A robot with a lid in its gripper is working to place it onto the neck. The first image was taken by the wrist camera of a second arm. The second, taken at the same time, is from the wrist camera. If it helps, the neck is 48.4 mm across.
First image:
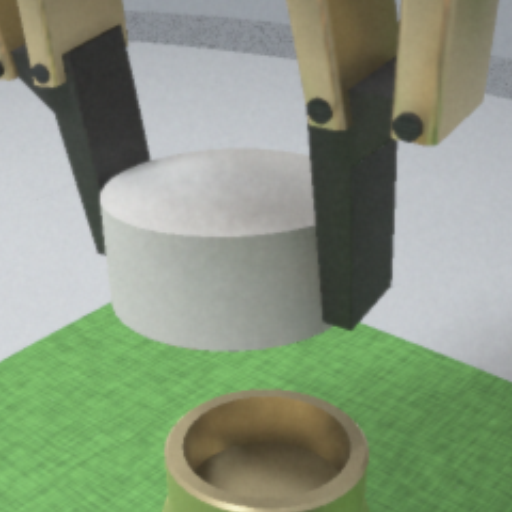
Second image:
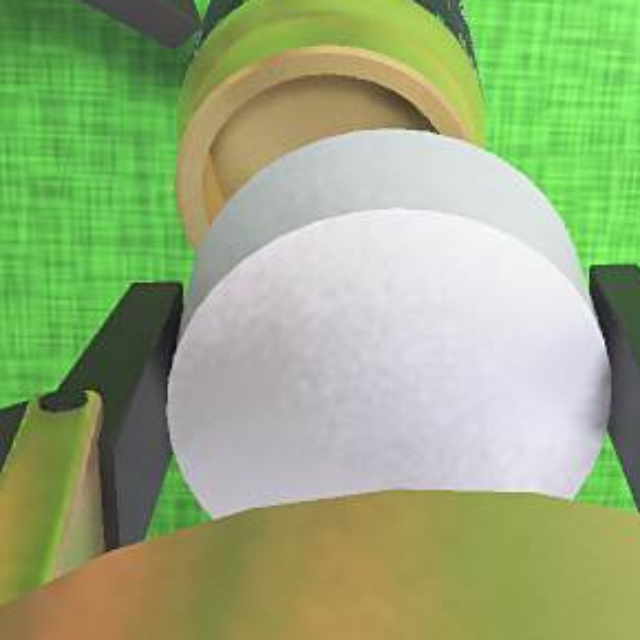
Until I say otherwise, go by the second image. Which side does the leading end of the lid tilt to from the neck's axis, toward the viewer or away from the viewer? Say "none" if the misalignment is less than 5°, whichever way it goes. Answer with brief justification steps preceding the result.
If it were straight, the lid would be seen about 30° from end-on
It's seen about 30° from end-on
Its rear end leans 30 - 30 = 0°
Answer: none

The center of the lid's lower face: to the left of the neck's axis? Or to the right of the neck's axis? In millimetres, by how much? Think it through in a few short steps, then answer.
Leading end at x=388, y=309, neck at x=329, y=191
Gap along the axis ≈ 37.7 mm
Pushed straight on, it lands at x=385, y=190
Its miss has a component of 55.9 px to the right
Scale that way ≈ 6.34 px/mm
Offset = 55.9 / 6.34 = 8.8 mm
Answer: 8.8 mm right
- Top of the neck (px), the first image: x=266, y=443
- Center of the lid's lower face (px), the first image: x=234, y=290
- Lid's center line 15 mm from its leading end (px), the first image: x=232, y=226
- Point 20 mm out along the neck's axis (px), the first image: x=267, y=371
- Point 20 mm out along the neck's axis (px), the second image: x=326, y=249
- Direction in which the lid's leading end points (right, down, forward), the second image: [-0.12, -0.37, 0.92]
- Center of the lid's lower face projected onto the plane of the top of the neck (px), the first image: x=236, y=430

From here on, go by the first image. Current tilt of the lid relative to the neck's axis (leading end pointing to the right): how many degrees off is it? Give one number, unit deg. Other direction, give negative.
1
